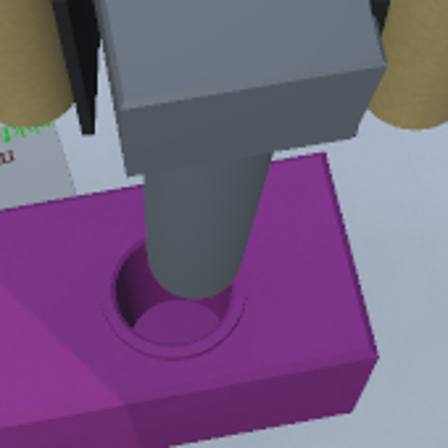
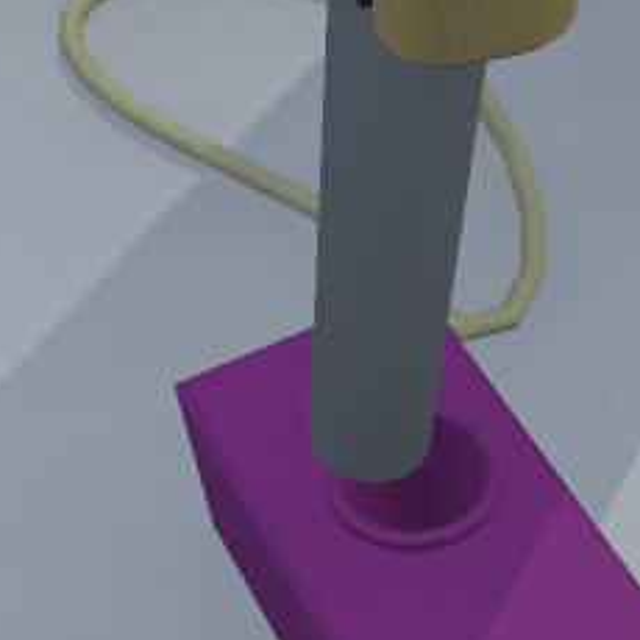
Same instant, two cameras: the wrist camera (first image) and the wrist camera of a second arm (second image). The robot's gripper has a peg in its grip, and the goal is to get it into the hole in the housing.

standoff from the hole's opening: 4 mm
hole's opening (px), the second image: (413, 466)
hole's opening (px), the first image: (173, 287)
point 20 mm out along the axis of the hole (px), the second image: (408, 372)
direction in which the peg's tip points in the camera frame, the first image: [-0.02, 0.20, 0.98]
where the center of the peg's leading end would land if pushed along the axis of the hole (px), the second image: (371, 454)

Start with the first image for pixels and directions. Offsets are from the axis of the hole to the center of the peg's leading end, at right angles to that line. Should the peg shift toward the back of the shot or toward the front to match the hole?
Toward the front

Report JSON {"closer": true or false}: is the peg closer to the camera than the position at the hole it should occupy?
{"closer": false}
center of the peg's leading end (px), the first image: (194, 252)
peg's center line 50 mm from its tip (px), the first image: (206, 151)
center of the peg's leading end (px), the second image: (369, 436)

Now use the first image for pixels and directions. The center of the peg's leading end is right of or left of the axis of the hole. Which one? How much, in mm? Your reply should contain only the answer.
right, 4 mm

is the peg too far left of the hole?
no
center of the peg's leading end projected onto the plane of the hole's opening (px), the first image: (195, 261)

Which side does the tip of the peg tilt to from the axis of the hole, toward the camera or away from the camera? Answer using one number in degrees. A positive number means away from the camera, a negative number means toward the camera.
+8.3

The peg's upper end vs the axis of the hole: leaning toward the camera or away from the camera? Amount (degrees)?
toward, 8.3°
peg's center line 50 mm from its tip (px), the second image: (400, 119)

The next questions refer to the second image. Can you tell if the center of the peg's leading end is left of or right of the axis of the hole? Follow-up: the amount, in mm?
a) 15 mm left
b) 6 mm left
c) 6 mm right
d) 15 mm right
b

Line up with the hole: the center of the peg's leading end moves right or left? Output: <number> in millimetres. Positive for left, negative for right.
-6
